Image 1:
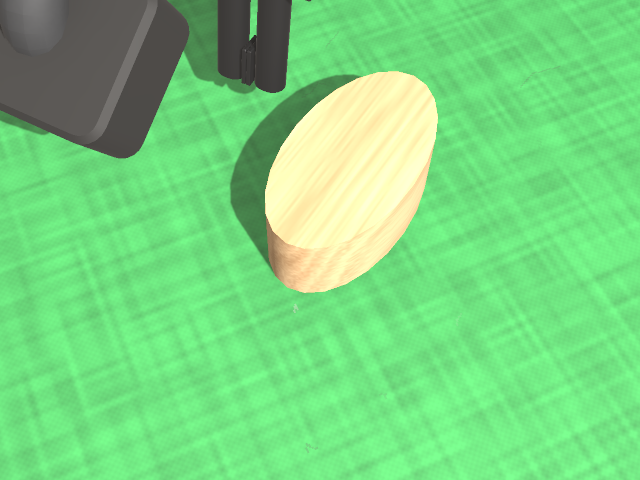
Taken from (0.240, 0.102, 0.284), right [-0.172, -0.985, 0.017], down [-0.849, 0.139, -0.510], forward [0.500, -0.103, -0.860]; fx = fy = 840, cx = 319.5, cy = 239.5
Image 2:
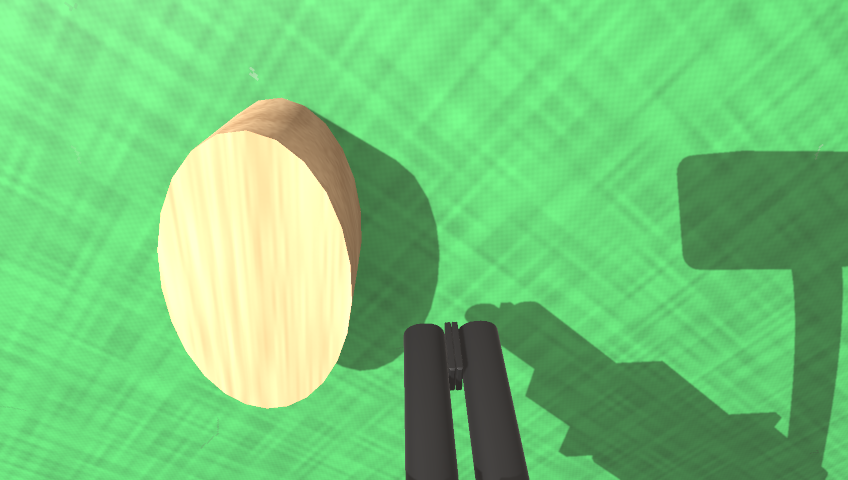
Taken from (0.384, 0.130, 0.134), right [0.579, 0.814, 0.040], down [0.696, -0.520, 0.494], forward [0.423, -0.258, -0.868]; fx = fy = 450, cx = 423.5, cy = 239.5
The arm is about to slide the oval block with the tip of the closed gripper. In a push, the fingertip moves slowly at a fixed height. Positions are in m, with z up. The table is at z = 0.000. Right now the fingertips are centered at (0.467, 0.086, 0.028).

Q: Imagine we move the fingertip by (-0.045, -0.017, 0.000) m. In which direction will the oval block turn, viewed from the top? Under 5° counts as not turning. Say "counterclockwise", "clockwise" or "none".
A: counterclockwise

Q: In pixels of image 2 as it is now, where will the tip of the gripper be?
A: (308, 262)

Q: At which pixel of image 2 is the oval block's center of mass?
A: (273, 261)

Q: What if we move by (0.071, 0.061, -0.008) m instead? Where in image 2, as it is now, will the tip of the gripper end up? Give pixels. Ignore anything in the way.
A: (703, 358)

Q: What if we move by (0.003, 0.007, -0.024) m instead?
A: (463, 282)
